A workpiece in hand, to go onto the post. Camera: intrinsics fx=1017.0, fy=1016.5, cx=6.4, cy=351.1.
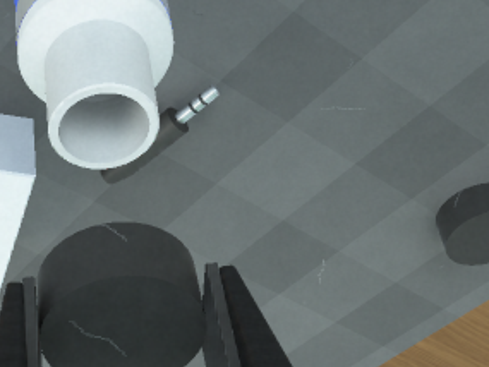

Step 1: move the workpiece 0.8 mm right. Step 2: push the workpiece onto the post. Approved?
Not yet. Tilt the workpiece's rear end 6° to the far side, pivoting on its leading end. Then make that move, and push it straight on.
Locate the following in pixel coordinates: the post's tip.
[103, 129]
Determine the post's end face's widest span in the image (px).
112
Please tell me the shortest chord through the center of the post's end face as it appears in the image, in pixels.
84
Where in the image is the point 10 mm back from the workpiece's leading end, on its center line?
[121, 327]
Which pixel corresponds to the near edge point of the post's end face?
[99, 85]
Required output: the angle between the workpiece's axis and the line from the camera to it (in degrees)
44
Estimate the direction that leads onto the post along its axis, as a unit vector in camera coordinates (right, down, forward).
[-0.02, -0.80, 0.59]
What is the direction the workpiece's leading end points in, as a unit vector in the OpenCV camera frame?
[-0.02, -0.74, 0.67]
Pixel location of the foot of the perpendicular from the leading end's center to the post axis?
[120, 279]
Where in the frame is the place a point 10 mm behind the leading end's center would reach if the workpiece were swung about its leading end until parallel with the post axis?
[121, 331]
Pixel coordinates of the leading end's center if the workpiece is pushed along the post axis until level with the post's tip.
[99, 131]
